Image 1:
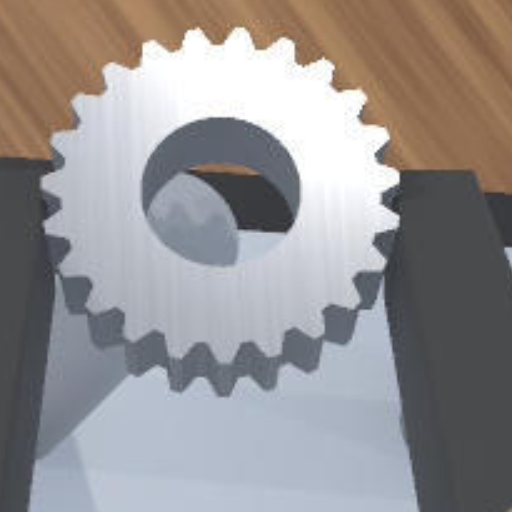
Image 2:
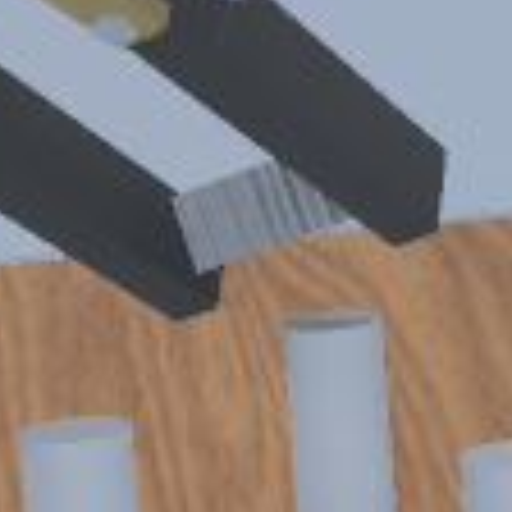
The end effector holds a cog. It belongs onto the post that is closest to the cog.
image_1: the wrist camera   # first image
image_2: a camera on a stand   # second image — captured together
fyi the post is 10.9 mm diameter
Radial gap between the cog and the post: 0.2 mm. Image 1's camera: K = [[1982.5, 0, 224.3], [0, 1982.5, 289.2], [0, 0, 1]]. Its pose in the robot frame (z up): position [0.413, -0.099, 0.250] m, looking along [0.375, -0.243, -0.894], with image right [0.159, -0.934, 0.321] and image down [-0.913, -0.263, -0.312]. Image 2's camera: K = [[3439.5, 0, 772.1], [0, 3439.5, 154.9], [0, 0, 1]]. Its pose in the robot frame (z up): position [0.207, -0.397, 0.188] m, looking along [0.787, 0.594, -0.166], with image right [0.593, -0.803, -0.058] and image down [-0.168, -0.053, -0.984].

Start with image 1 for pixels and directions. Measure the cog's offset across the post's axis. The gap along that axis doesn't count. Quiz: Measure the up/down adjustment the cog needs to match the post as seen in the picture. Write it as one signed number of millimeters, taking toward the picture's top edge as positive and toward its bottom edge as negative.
+4 mm
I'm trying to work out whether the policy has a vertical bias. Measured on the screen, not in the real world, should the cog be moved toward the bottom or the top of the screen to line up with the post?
Top
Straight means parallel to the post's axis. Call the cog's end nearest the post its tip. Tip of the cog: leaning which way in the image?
Right
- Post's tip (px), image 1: (174, 234)
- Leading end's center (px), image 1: (219, 233)
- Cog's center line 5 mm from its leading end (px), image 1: (220, 209)
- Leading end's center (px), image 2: (307, 234)
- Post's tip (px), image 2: (331, 320)
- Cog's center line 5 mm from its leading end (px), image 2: (291, 191)
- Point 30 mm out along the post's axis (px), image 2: (309, 52)
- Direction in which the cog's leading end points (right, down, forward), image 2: [0.34, 0.94, 0.03]
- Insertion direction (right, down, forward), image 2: [0.06, 0.98, 0.17]
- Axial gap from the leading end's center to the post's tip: 10 mm
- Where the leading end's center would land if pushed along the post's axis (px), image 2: (314, 327)
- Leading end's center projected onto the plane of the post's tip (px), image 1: (177, 278)
